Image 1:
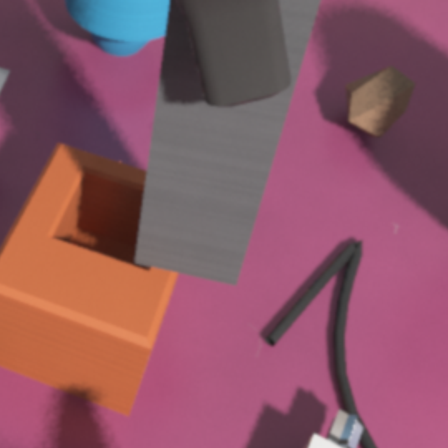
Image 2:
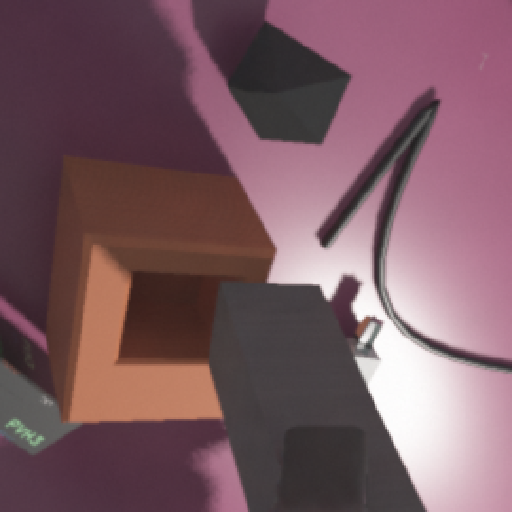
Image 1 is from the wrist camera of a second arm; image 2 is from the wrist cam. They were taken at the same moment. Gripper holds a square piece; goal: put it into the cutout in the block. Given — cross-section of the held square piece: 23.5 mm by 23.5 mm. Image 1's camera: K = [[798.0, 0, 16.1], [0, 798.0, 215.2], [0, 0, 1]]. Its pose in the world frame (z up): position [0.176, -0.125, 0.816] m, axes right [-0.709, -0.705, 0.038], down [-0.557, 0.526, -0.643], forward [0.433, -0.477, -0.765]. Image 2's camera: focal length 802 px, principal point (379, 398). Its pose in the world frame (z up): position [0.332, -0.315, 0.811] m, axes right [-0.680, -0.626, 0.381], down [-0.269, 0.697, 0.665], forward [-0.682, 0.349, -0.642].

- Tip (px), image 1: (193, 237)
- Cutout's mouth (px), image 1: (114, 215)
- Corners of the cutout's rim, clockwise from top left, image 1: (84, 169), (173, 197), (146, 266), (52, 234)
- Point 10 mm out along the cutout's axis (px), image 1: (119, 188)
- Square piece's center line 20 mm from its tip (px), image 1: (205, 179)
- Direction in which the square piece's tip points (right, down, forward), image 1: [0.03, 0.66, 0.75]
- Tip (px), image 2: (263, 324)
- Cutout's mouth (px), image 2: (179, 320)
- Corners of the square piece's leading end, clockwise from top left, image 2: (219, 281), (320, 284), (301, 362), (207, 363)
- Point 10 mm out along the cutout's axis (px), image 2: (189, 348)
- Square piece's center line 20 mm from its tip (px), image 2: (283, 379)
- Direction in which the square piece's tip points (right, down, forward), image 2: [-0.32, -0.67, 0.68]
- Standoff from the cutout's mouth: 0.0011 m
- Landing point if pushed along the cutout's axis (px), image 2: (262, 321)
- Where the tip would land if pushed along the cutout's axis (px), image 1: (192, 239)

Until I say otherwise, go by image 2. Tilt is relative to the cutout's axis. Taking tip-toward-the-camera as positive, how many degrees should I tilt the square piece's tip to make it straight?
2 degrees

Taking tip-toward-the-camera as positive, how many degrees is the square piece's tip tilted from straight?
-2 degrees

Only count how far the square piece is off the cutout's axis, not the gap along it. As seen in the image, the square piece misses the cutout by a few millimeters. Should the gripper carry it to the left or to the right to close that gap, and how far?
To the left, 17.4 mm

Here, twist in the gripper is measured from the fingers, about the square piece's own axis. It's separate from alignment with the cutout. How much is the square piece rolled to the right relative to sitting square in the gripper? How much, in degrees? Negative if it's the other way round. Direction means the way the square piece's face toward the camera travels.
+13

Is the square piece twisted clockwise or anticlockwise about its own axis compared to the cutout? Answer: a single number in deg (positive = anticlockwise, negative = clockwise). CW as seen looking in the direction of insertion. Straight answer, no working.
+5

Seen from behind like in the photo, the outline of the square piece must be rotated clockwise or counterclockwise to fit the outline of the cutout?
clockwise

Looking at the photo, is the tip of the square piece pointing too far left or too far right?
It's pointing too far right.

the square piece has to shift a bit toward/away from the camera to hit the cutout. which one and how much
toward, 9.3 mm

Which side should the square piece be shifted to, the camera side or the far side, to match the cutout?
The camera side, 9.3 mm.
